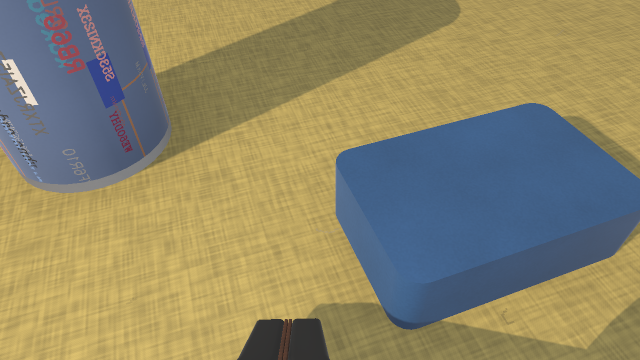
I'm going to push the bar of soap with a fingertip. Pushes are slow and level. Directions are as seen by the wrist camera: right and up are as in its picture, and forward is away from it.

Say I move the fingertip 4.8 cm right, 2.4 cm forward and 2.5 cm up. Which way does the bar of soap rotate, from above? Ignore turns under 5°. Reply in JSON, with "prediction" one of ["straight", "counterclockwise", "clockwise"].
{"prediction": "straight"}

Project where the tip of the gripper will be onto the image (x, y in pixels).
(437, 238)

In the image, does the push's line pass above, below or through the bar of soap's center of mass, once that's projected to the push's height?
Through it
